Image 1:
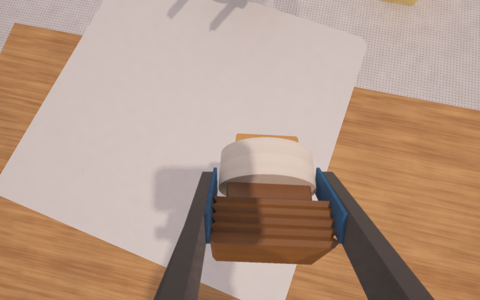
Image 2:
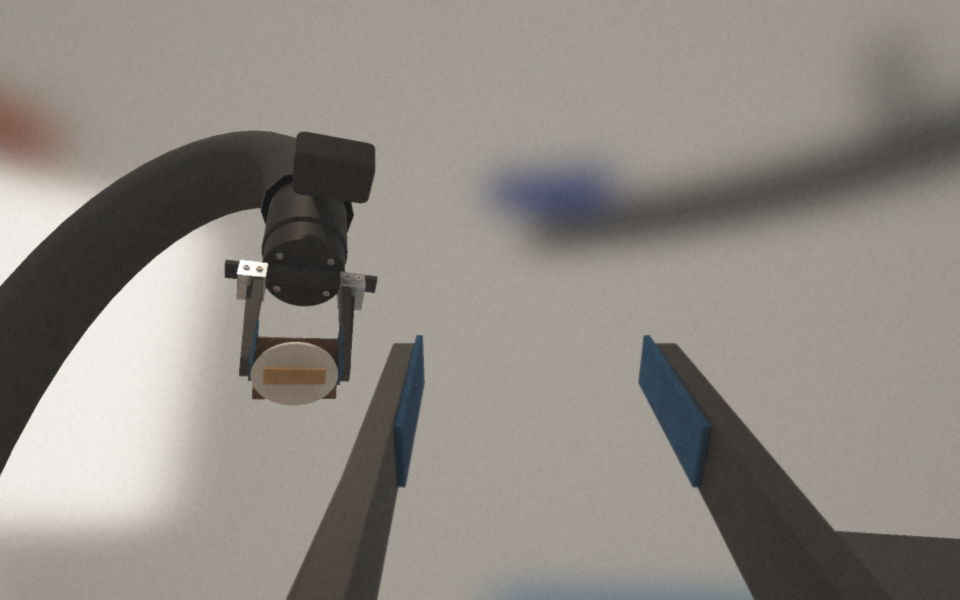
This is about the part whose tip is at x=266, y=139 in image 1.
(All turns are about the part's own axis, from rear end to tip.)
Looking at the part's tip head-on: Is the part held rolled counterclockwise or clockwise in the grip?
counterclockwise
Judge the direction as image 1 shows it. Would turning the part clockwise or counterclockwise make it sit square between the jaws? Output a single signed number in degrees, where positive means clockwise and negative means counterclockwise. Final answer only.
-2.8
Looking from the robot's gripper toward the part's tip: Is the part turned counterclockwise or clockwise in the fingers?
clockwise
